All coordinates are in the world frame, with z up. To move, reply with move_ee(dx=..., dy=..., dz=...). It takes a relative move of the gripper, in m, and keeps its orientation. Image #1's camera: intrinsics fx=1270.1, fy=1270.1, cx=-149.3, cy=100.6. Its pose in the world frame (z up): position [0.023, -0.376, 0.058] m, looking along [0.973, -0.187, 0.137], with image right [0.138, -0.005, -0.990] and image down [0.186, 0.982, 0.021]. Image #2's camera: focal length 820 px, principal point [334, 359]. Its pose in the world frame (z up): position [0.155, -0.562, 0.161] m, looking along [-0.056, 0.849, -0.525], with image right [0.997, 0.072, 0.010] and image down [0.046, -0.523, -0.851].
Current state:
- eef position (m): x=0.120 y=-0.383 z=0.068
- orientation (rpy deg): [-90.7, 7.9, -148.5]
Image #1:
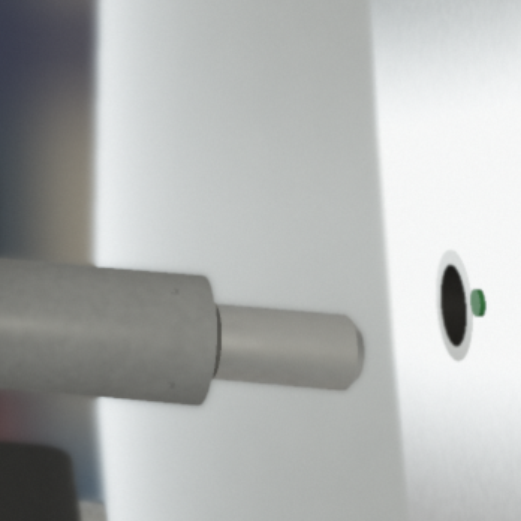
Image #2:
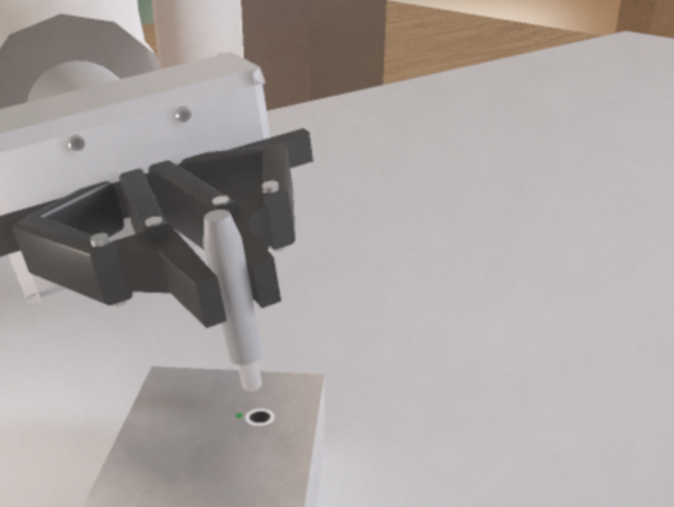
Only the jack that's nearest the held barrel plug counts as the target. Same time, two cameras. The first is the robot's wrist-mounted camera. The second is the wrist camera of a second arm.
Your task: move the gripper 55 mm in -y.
move_ee(dx=0.000, dy=-0.055, dz=0.000)
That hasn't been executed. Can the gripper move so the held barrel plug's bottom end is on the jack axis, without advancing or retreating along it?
move_ee(dx=0.002, dy=-0.003, dz=0.000)
